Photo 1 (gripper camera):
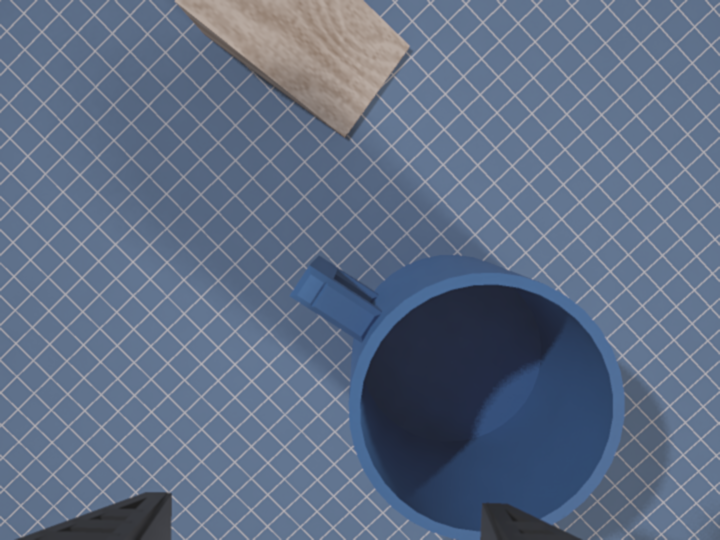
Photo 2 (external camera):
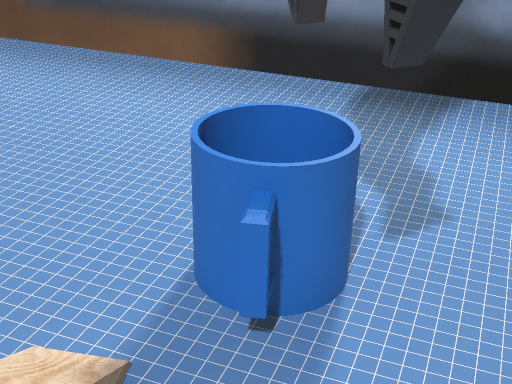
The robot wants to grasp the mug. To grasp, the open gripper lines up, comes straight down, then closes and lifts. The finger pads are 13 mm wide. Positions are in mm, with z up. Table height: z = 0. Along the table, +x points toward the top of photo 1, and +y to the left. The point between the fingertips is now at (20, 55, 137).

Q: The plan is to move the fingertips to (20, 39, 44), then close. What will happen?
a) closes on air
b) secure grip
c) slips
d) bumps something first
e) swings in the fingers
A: b

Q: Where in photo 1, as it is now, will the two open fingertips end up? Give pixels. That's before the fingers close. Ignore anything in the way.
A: (290, 399) and (476, 405)
